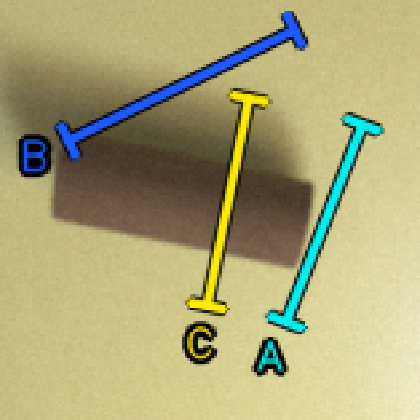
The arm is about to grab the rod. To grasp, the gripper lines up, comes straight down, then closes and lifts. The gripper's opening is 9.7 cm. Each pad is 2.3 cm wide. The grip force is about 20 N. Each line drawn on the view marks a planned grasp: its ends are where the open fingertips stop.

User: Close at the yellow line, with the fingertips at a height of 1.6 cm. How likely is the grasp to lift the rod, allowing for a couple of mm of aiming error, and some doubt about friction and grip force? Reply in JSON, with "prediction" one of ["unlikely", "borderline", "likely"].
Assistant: {"prediction": "likely"}
